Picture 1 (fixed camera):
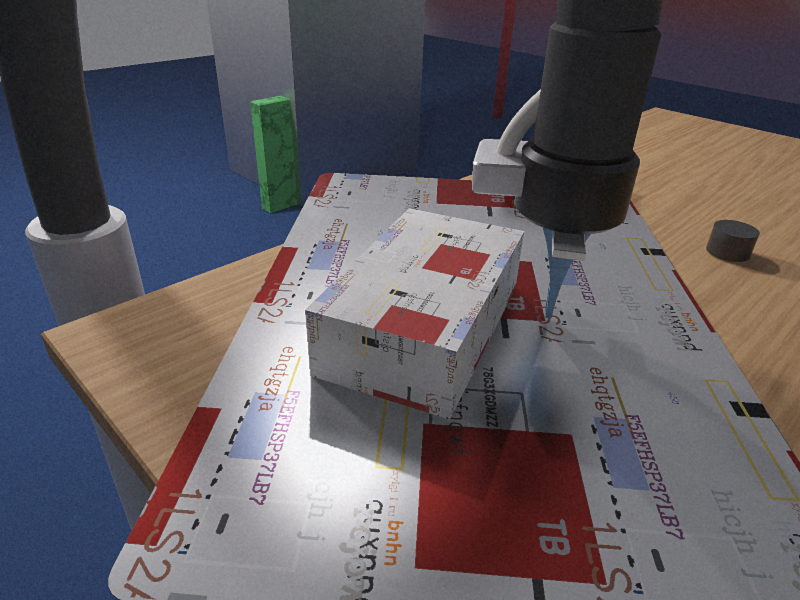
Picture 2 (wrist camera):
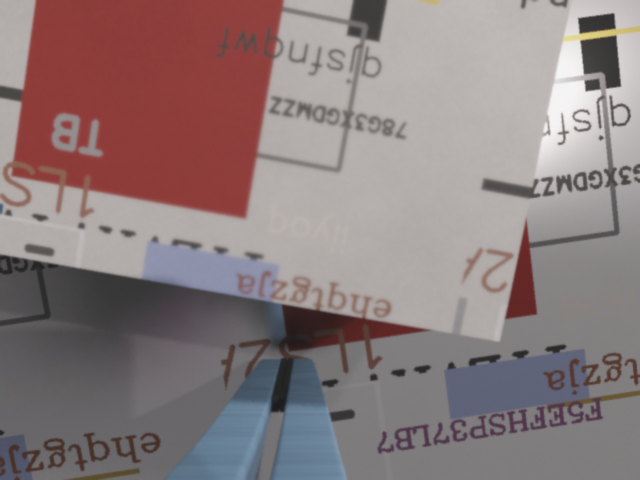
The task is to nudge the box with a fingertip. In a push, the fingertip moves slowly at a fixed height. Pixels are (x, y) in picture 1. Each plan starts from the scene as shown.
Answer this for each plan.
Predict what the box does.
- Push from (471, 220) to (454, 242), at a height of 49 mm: It slides along with almost no turn.
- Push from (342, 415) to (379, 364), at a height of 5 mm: It slides along with almost no turn.
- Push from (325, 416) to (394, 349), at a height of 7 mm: It slides along with almost no turn.
